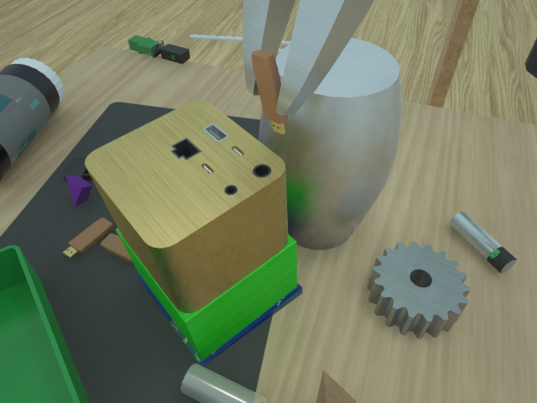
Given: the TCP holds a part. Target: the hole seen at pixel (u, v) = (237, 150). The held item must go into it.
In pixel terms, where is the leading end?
[279, 131]

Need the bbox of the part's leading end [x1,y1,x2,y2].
[273, 128, 285, 134]

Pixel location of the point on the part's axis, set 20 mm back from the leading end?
[270, 93]

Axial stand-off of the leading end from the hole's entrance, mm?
8 mm

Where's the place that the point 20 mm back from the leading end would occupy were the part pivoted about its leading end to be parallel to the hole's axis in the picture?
[277, 96]

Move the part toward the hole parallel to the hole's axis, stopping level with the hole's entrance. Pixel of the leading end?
[280, 144]

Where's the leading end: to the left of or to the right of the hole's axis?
Right

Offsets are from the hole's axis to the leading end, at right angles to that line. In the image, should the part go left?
Yes

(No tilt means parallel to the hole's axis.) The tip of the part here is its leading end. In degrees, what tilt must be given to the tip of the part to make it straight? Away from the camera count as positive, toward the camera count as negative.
+12°

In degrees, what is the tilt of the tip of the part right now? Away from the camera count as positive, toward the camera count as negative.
-12°

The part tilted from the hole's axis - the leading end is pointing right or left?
Right

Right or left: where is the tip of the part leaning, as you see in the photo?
right

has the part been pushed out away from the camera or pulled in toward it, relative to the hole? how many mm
pushed out away from the camera, 1 mm

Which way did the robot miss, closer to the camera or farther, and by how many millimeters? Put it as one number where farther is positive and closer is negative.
+1 mm

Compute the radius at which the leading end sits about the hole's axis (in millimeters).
21
